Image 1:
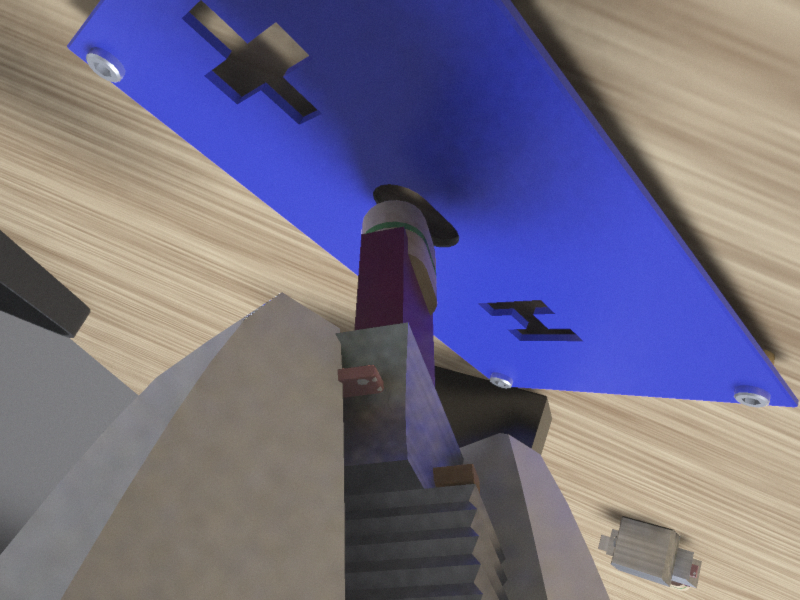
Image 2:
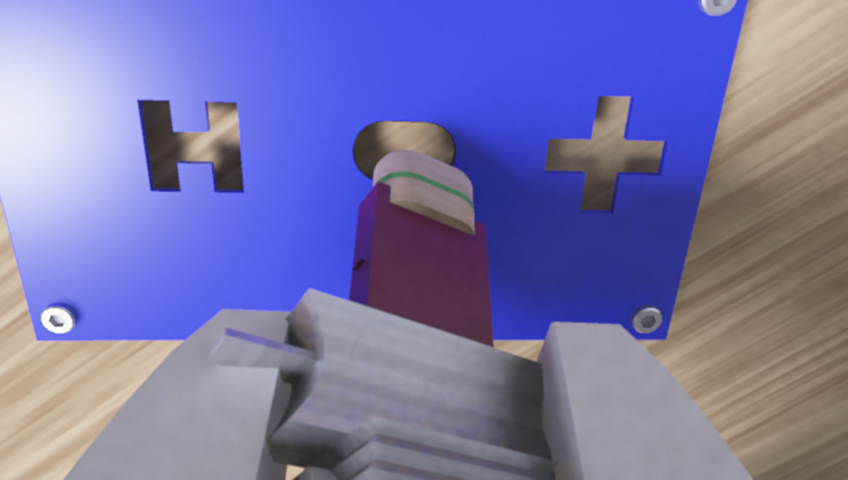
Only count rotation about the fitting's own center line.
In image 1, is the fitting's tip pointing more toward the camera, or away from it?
Away
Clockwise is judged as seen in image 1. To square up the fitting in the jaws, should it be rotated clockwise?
No
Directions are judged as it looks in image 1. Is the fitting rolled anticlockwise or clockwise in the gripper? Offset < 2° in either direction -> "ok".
Clockwise
